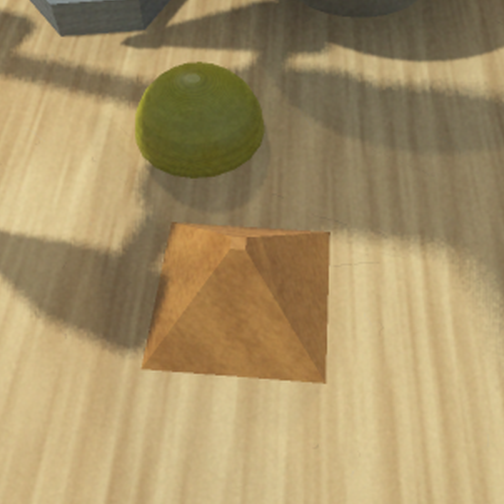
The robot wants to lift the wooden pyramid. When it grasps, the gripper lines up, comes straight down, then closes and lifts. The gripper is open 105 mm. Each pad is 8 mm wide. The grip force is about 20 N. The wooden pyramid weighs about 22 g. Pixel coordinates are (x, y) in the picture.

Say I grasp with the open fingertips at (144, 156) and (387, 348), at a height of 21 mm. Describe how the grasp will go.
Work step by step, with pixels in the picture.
Way in: clear.
The fingers overlap it by 8 mm from their tips.
They meet a corner or a slope.
That's too steep for friction to hold.
Answer: It slips out of the fingers as they lift.
